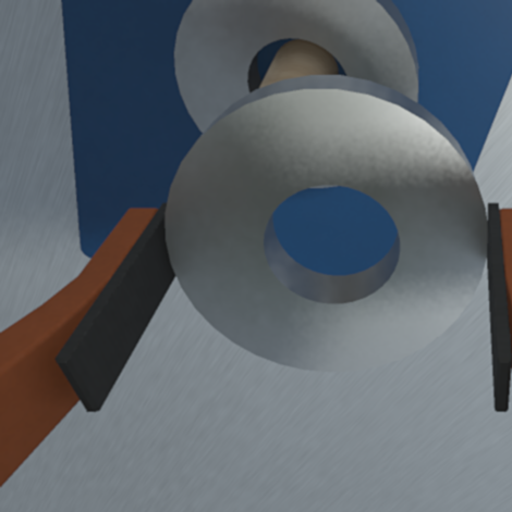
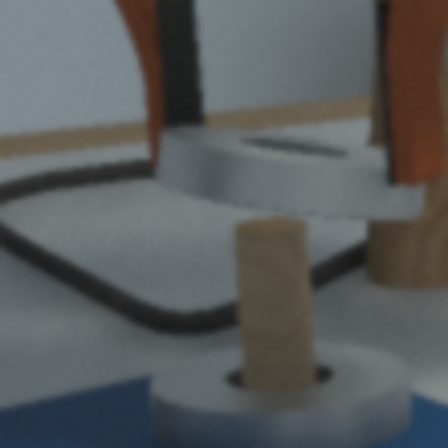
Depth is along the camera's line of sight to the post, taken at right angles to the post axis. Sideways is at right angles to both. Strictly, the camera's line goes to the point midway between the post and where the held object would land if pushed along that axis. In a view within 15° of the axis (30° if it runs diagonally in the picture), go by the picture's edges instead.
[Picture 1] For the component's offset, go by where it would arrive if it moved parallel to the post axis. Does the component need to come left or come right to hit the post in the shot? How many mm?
Left, 13 mm
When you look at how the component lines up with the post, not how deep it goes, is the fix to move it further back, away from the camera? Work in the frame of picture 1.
No
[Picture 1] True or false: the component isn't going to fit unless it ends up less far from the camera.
True
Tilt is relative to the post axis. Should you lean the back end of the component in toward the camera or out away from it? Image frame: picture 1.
away
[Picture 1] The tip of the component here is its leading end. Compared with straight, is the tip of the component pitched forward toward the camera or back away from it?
The tip is pitched back away from the camera.
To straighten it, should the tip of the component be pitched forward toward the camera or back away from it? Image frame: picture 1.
The tip should be pitched forward toward the camera.
